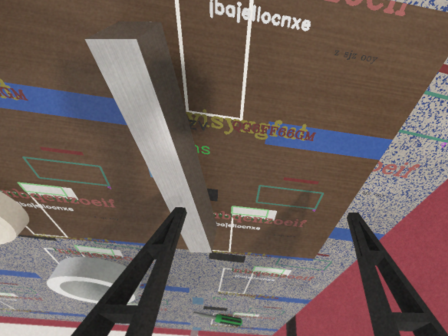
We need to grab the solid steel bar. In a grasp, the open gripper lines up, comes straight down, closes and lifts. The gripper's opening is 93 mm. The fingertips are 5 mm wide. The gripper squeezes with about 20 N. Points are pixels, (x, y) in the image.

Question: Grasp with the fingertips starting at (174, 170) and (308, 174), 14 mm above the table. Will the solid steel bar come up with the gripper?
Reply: No.
